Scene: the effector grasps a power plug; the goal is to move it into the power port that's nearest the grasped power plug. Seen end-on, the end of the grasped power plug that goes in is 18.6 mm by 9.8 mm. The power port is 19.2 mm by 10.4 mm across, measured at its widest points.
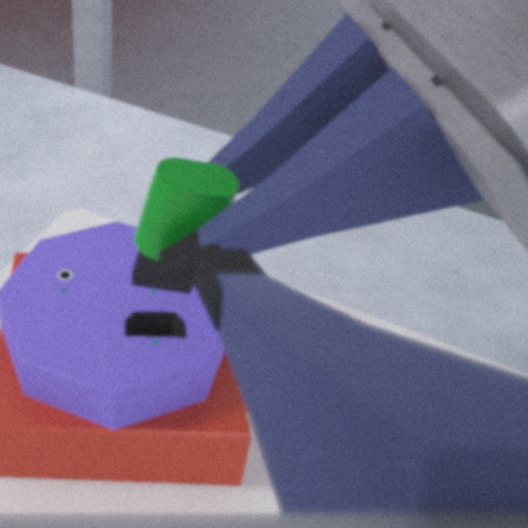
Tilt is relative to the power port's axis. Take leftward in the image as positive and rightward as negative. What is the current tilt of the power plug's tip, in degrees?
11°
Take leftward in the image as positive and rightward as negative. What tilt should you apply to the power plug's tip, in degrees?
-11°
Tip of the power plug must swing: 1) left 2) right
2
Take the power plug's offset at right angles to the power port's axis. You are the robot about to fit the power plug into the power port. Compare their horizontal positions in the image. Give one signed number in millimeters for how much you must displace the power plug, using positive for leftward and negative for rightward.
+0.7 mm
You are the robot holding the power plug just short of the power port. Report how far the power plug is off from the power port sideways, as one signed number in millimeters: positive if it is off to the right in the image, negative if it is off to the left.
+0.7 mm
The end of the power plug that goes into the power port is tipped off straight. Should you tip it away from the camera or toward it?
toward
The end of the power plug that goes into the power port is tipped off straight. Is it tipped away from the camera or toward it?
away
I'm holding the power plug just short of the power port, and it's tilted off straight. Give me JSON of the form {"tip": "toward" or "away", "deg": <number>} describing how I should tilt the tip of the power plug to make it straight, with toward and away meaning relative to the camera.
{"tip": "toward", "deg": 3}
